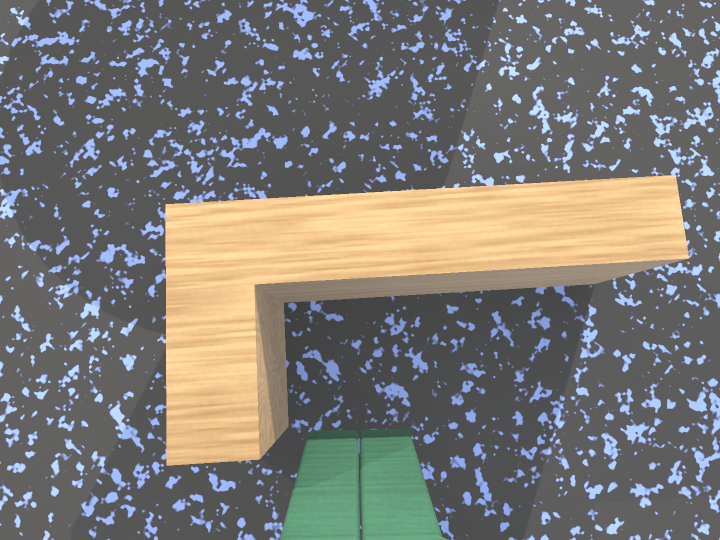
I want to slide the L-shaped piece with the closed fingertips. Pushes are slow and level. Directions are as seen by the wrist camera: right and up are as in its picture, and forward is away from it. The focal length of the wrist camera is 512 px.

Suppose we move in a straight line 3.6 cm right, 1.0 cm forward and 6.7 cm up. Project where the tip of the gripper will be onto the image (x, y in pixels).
(525, 147)

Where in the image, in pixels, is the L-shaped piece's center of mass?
(372, 278)

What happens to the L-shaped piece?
It slides, and turns counterclockwise by about 30° (seen from above).
